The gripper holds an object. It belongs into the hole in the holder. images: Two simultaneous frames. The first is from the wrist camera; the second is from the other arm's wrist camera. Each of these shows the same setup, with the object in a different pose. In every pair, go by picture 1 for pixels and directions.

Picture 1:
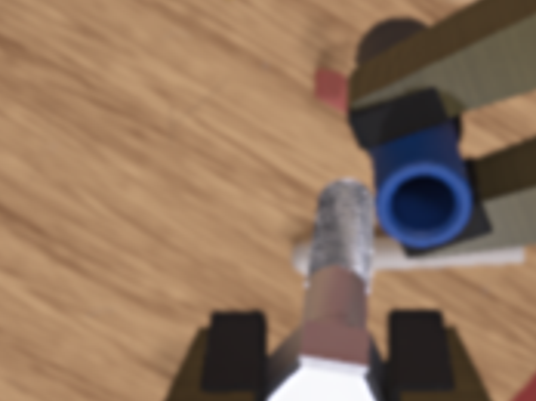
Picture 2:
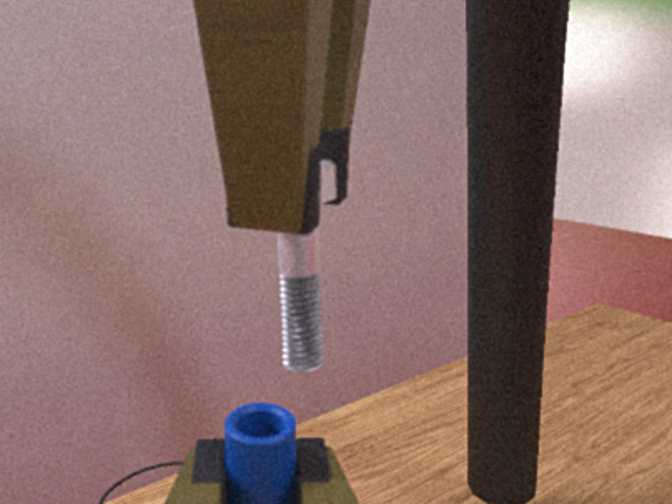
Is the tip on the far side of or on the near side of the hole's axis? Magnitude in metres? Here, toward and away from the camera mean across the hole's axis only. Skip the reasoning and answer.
0.006 m to the near side

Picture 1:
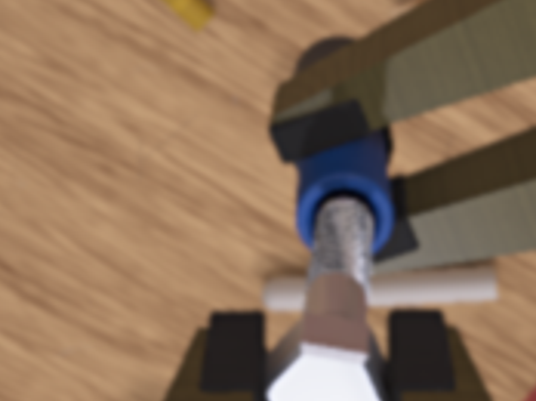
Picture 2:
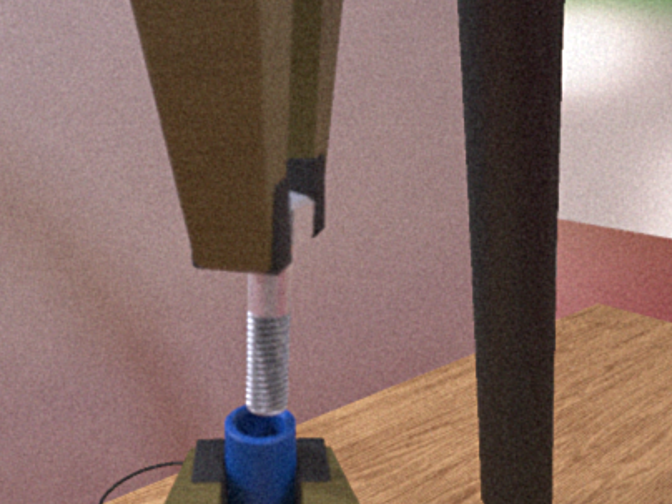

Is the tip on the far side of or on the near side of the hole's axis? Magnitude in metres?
0.001 m to the near side
